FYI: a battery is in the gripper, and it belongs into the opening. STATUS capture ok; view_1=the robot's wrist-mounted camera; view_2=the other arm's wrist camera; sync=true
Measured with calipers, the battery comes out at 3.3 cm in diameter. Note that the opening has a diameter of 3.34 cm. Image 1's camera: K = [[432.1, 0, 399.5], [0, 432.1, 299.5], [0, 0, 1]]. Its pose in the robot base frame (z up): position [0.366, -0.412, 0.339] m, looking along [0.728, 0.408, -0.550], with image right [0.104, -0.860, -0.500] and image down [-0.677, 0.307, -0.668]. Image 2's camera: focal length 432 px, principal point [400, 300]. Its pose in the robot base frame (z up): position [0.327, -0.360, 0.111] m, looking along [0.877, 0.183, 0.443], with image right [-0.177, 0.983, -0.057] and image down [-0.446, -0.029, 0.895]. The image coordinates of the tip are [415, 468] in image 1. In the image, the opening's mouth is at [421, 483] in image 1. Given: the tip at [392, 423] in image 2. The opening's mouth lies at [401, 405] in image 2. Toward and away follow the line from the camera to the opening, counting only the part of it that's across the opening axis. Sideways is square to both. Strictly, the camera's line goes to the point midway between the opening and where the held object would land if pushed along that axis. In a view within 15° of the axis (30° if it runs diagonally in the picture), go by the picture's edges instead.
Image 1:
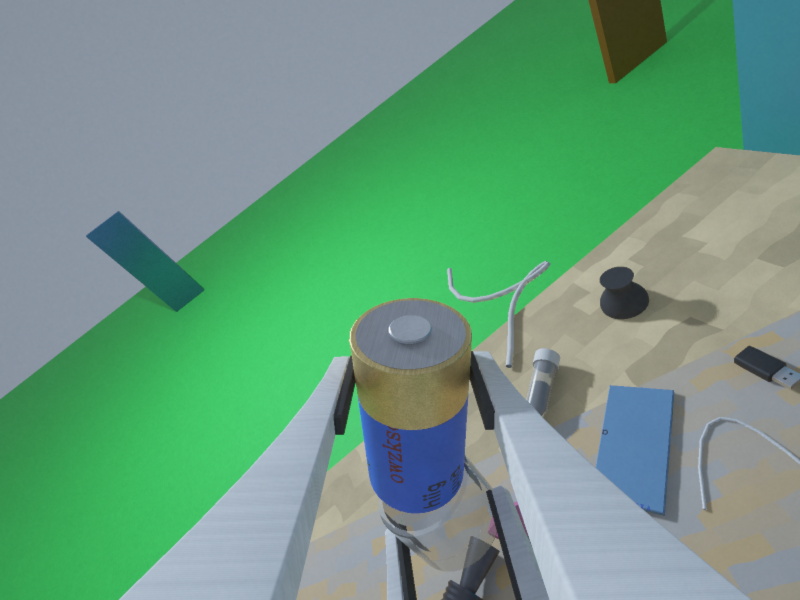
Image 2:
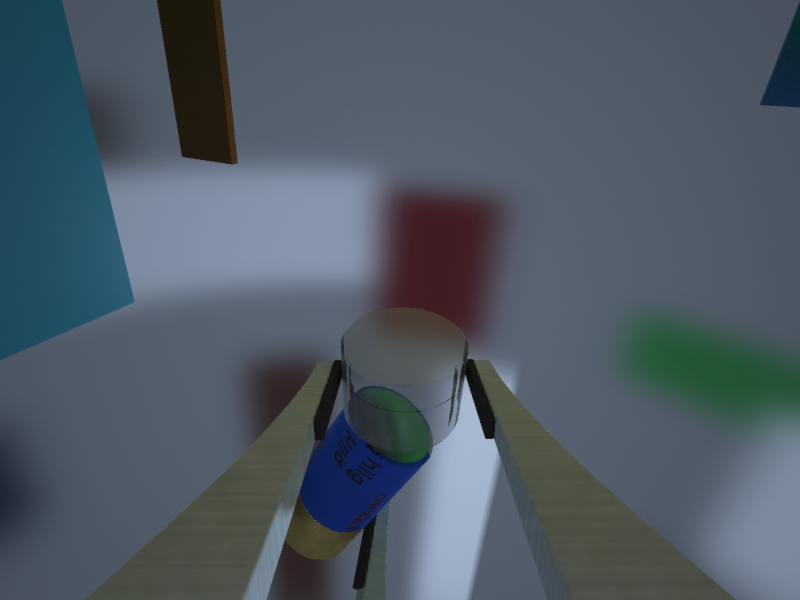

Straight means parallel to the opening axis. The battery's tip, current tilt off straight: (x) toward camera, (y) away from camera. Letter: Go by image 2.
y

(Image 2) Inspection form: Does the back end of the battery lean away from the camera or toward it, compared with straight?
The back end leans 2° toward the camera.

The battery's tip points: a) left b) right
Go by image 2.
b
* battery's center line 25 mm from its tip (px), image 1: [414, 420]
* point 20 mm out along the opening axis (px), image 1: [392, 452]
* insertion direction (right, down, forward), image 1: [0.52, 0.72, 0.46]
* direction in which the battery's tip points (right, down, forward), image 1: [0.05, 0.83, 0.56]
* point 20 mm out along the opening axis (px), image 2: [399, 446]
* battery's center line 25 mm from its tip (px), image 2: [358, 465]
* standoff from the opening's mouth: 8.5 mm
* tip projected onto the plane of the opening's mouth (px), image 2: [393, 405]
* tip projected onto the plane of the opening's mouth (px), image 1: [427, 481]
